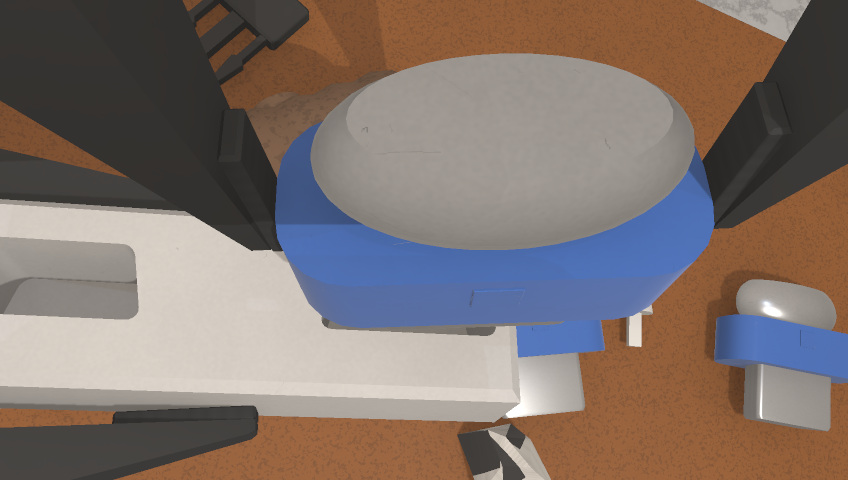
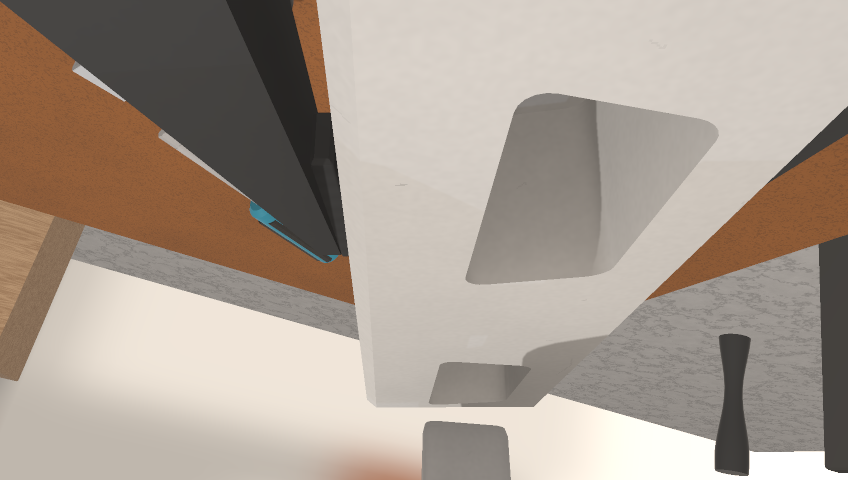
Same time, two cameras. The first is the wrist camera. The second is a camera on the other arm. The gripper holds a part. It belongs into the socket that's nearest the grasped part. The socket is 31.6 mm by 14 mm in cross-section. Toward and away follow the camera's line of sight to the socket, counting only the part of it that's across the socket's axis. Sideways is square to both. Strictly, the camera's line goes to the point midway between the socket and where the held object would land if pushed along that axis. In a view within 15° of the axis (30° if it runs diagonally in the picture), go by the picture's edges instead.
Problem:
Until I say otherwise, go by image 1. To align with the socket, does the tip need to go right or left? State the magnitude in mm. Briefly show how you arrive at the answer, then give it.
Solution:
Tip at (471, 291), socket at (410, 295)
Gap along the axis ≈ 8.5 mm
Pushed straight in, it lands at (462, 307)
Its miss has a component of 52.0 px right
Scale that way ≈ 5.45 px/mm
Offset = 52.0 / 5.45 = 9.5 mm
Answer: 9.5 mm left
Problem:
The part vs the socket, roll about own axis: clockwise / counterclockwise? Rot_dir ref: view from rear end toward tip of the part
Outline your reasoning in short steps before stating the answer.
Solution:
Across its tip, its midline runs from (388, 294) to (555, 288)
Matched to the socket, that would run from (388, 291) to (555, 291)
So it's rolled about 2° counterclockwise
Answer: counterclockwise
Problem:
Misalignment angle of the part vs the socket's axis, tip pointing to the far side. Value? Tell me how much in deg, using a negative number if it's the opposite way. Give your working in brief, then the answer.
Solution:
Tip at (471, 291)
50 mm back along its center line: (506, 133)
If it were straight, that would be at (569, 126)
The difference has a component of 29.2 px to the near side
At about 7.58 px/mm, that's 29.2 / 7.58 = 3.9 mm
Its rear end leans asin(3.9 / 50) = 4° that way, so its tip points to the far side
Answer: +4
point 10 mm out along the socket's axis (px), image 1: (417, 275)
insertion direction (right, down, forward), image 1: [-0.14, 0.43, 0.89]
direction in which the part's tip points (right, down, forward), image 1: [0.00, 0.41, 0.91]
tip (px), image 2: (461, 447)
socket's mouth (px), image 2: (475, 385)
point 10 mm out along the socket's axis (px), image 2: (478, 449)
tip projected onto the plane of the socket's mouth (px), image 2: (459, 397)
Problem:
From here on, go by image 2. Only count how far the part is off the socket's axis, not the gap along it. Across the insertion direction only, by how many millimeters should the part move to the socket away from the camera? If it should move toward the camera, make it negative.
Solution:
-9.4 mm
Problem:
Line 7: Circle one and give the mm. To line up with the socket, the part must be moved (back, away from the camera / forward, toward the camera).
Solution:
Forward, toward the camera, 9.4 mm
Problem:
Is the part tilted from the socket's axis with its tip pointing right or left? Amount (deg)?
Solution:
0°
